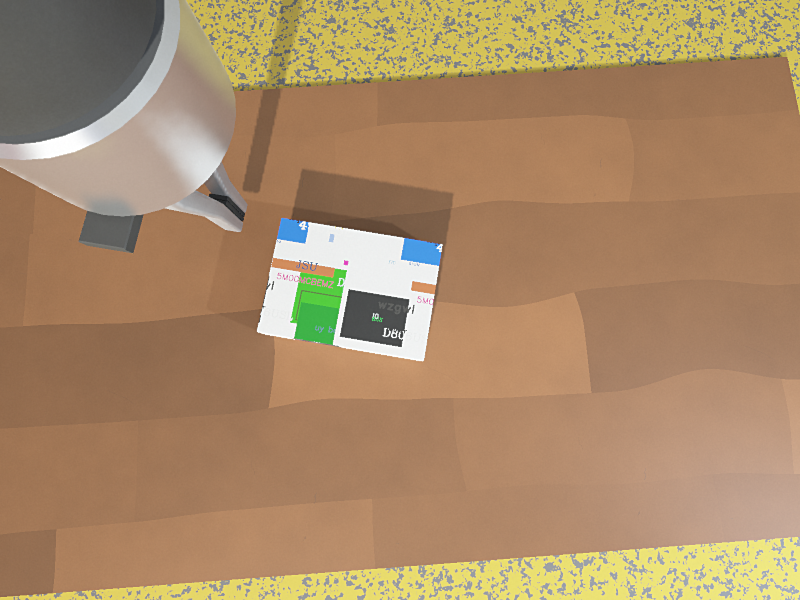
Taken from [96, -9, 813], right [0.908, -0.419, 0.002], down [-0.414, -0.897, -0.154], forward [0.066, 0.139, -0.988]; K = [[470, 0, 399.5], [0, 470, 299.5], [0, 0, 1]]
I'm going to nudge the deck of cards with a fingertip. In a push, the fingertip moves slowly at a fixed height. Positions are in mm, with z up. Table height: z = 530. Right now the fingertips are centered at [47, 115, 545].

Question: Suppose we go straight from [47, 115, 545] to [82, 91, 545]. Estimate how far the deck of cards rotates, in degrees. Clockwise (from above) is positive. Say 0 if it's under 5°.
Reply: 9
